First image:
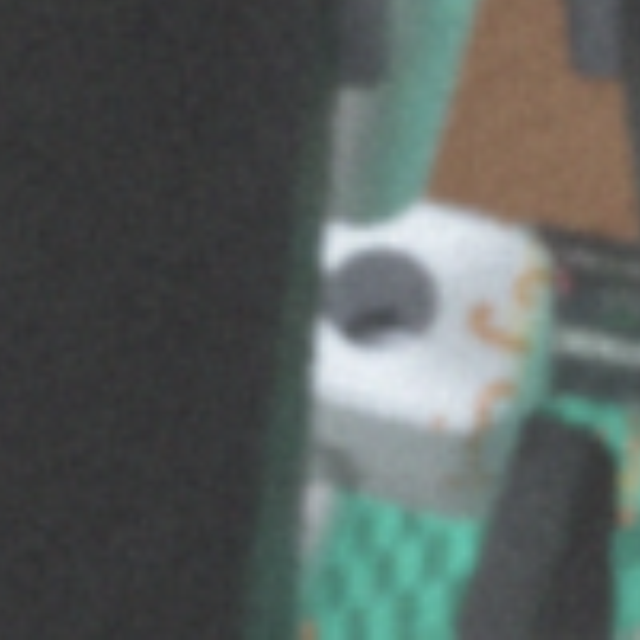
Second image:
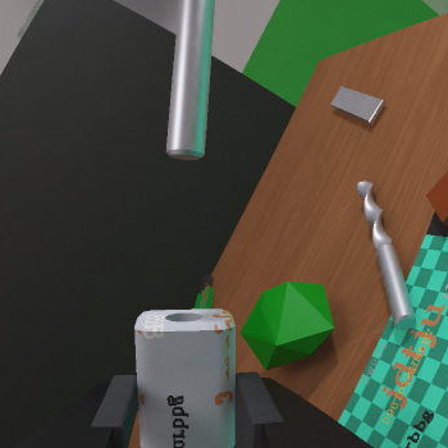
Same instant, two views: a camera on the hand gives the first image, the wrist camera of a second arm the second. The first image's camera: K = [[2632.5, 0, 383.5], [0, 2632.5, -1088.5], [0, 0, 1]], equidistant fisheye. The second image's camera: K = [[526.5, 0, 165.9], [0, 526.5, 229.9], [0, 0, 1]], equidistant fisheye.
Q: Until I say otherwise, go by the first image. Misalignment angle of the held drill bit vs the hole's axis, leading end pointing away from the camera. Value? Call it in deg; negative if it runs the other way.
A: -3.6

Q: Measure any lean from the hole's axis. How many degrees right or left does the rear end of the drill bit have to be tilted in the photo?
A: 8.6° left.

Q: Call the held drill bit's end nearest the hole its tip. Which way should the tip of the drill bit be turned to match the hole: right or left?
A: Right

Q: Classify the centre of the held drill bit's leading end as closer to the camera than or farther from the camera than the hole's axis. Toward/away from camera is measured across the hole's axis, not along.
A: Closer

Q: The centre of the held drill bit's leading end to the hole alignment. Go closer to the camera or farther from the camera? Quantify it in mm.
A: 4.1 mm farther
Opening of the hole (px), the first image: x=380, y=298
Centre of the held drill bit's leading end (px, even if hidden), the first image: x=356, y=173
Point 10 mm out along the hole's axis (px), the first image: x=375, y=262
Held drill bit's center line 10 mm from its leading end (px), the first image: x=370, y=112
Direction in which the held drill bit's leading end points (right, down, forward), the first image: [-0.10, 0.79, 0.60]
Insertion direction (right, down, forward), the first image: [0.04, 0.74, 0.67]
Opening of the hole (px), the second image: x=183, y=317
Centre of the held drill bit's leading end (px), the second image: x=184, y=157
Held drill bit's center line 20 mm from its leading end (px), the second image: x=190, y=83
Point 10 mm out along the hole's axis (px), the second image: x=183, y=281
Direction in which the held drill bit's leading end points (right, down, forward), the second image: [-0.08, 1.00, -0.04]
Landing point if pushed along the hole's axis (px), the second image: x=189, y=320
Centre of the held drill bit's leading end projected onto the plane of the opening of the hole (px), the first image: x=381, y=342
